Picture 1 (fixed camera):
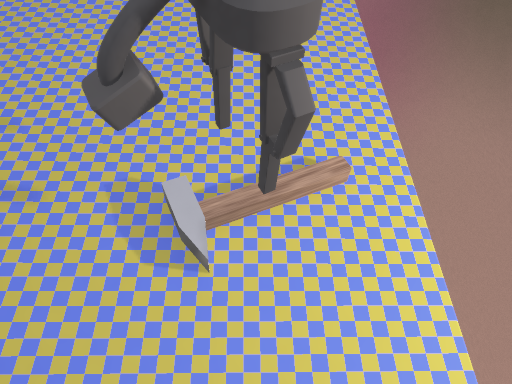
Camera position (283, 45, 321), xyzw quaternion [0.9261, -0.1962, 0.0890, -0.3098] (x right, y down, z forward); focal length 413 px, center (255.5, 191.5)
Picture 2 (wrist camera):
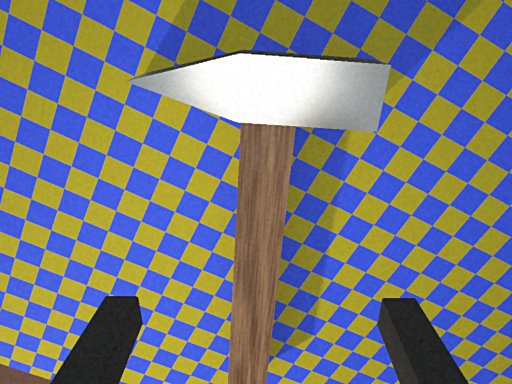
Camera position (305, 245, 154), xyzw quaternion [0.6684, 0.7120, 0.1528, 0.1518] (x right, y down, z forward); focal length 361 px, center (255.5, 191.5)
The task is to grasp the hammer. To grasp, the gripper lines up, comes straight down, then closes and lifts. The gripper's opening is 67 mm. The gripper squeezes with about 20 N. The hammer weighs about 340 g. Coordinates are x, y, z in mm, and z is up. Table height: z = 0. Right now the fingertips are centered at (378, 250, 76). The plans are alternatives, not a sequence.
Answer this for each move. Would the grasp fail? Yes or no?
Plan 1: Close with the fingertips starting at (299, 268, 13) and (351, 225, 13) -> No
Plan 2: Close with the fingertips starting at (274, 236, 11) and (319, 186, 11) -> Yes
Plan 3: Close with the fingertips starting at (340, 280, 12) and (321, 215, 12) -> Yes
